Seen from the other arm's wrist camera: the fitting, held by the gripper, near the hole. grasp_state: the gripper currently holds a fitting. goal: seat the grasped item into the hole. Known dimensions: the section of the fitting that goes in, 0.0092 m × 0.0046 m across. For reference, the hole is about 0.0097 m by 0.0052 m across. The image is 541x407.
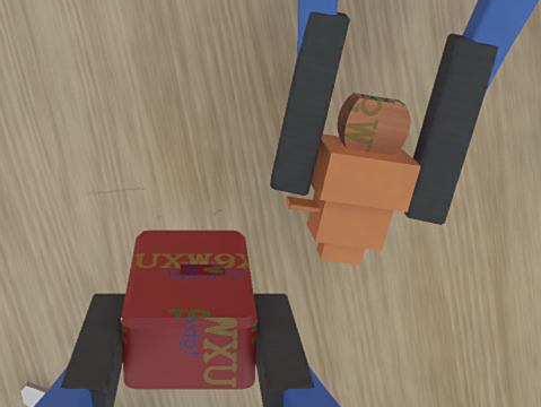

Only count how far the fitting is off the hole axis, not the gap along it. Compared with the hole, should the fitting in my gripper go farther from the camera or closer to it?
It should go closer to the camera.
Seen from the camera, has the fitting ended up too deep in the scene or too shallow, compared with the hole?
Too deep
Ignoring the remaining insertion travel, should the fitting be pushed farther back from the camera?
No.
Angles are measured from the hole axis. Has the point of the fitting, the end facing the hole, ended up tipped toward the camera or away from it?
Toward the camera
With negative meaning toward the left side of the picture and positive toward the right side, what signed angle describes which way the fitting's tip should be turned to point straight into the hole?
+9°
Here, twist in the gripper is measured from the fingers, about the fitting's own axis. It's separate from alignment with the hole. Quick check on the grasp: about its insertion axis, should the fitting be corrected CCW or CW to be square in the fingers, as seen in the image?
CW
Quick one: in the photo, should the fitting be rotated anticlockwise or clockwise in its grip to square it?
It should be rotated clockwise in its grip.
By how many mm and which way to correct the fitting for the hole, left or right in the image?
29.8 mm left
